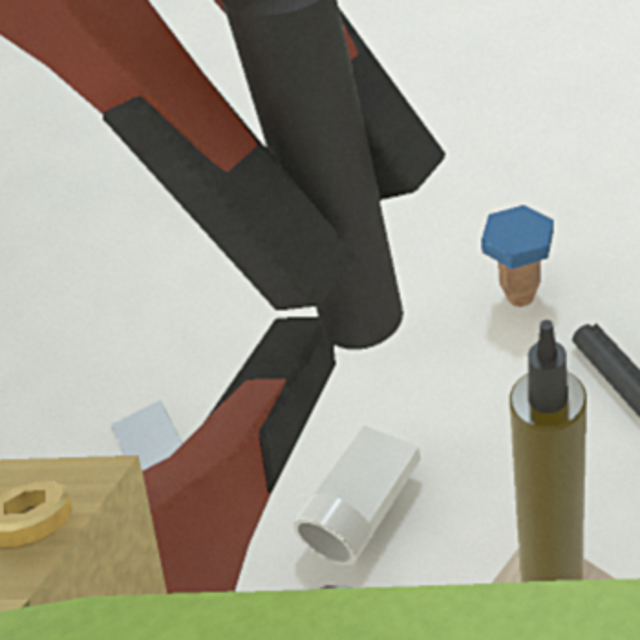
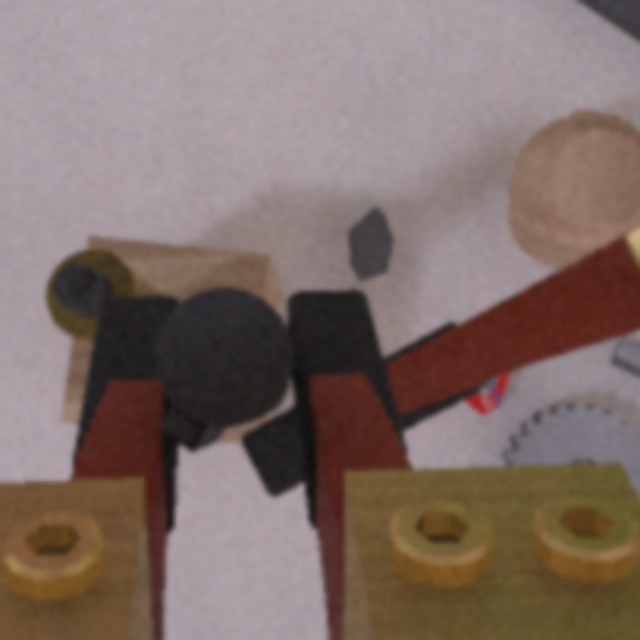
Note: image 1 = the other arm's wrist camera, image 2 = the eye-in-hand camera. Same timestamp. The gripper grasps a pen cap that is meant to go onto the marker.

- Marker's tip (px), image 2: (64, 279)
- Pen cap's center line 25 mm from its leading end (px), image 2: (236, 367)
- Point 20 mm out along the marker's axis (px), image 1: (544, 236)
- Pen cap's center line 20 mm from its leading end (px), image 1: (335, 213)
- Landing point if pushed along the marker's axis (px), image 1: (381, 410)
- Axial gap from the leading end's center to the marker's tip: 20.3 mm
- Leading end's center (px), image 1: (363, 319)
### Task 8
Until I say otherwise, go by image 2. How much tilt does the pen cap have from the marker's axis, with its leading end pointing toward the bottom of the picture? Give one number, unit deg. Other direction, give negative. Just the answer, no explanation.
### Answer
-0.9
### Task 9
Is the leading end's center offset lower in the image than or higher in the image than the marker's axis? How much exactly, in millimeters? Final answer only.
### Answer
13.9 mm lower
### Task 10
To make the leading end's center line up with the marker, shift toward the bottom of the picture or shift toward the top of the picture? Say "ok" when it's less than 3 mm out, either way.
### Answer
Up
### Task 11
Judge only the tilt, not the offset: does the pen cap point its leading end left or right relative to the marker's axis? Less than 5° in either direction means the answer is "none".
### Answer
none
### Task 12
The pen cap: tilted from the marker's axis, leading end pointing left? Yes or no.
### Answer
Yes
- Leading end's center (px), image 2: (244, 374)
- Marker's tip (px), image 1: (546, 324)
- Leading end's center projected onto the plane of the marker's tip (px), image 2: (254, 380)
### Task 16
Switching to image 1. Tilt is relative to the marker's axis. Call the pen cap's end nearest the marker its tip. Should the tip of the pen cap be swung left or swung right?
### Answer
It should be swung left.
